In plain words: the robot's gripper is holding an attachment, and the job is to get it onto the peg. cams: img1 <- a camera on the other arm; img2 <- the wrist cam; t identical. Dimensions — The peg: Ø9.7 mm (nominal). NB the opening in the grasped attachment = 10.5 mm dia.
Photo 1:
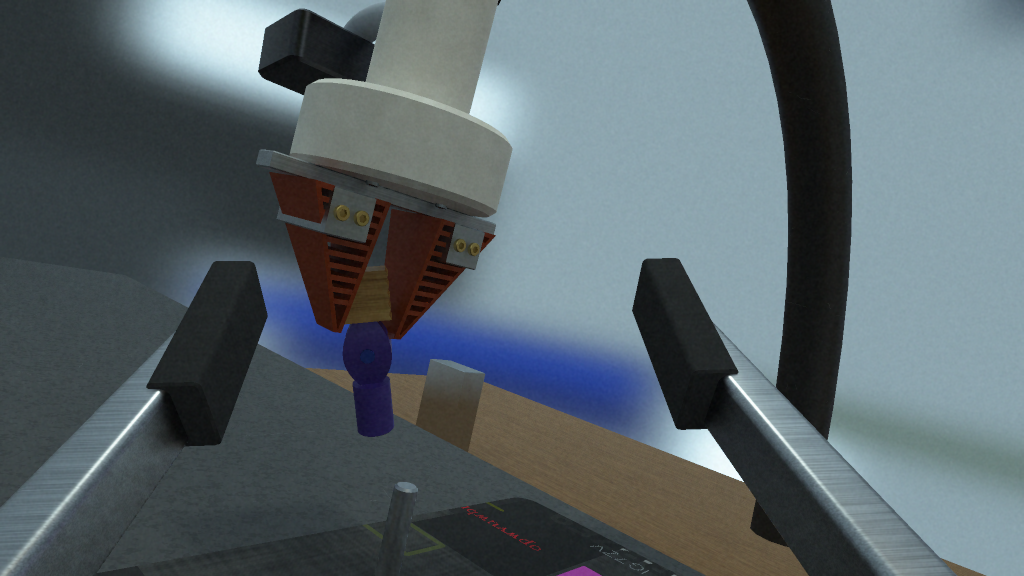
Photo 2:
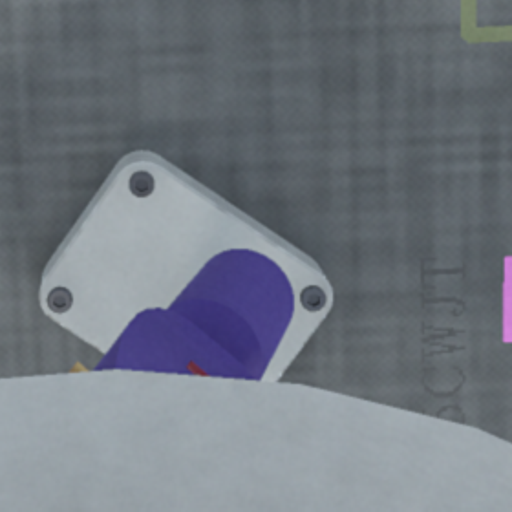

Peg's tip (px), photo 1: (406, 485)
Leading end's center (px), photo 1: (376, 428)
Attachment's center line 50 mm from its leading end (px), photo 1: (364, 318)
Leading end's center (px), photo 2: (244, 296)
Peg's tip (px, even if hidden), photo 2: (227, 423)
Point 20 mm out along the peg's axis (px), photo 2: (242, 490)
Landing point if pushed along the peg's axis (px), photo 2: (233, 265)
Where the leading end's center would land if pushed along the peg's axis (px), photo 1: (369, 460)

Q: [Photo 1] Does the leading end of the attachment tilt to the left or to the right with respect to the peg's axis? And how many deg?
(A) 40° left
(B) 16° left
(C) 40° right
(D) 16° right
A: D

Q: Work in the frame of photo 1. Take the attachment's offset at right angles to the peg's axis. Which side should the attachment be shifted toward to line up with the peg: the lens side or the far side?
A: the lens side

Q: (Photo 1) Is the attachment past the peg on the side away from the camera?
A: Yes

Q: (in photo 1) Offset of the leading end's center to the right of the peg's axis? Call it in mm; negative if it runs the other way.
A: -17.4

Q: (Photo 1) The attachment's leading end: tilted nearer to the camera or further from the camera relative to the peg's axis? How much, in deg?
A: Further, 14°

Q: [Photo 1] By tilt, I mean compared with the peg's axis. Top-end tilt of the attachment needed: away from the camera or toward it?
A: The top end needs tilting 14° away from the camera.
